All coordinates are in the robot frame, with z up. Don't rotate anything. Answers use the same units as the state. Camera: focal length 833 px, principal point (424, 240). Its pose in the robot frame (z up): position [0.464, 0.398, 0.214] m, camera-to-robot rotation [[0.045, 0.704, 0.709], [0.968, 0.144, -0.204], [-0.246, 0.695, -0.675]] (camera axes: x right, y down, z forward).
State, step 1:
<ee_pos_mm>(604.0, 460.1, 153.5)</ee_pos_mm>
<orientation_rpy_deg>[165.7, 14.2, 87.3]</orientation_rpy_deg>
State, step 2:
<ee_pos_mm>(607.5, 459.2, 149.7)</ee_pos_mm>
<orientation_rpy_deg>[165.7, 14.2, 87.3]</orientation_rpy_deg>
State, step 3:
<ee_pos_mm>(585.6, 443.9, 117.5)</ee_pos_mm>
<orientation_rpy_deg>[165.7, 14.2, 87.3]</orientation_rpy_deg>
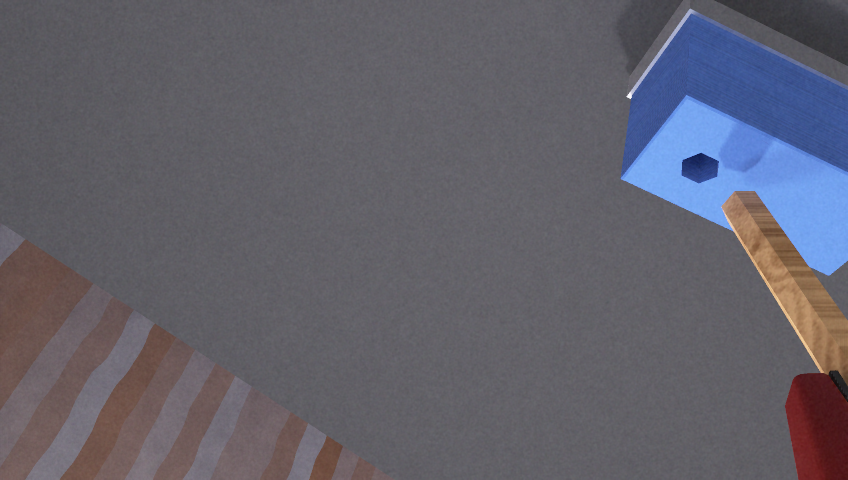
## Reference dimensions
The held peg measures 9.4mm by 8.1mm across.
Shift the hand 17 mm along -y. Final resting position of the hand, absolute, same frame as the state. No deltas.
(585.6, 426.9, 117.5)
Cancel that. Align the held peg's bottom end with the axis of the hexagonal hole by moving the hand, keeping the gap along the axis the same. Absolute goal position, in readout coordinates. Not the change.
(585.6, 434.5, 117.5)
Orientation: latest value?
[165.7, 14.2, 87.3]
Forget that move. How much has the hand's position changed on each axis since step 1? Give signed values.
(-18.4, -16.2, -36.0)
